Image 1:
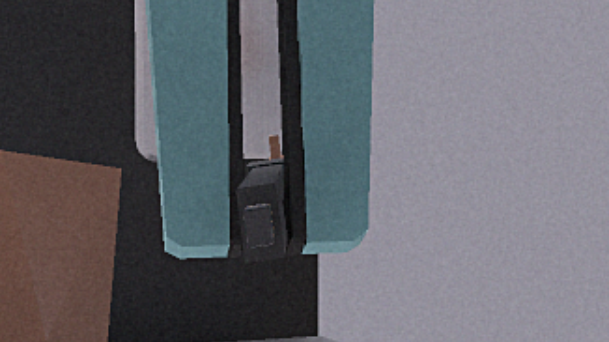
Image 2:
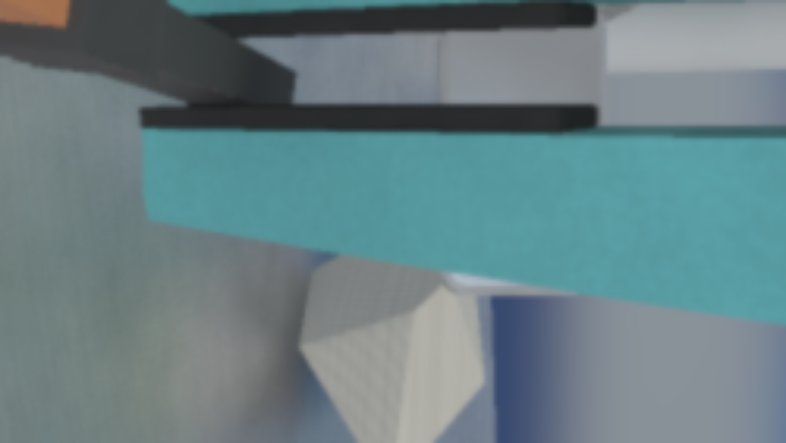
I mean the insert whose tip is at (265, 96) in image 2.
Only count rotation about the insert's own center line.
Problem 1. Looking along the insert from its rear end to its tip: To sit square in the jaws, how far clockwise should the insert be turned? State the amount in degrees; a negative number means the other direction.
-7.1
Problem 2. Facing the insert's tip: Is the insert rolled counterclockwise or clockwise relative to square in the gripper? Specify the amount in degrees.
counterclockwise, 7.1 degrees
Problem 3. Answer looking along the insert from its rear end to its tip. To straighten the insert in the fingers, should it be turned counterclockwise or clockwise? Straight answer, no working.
counterclockwise
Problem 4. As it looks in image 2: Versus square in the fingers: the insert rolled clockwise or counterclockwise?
clockwise
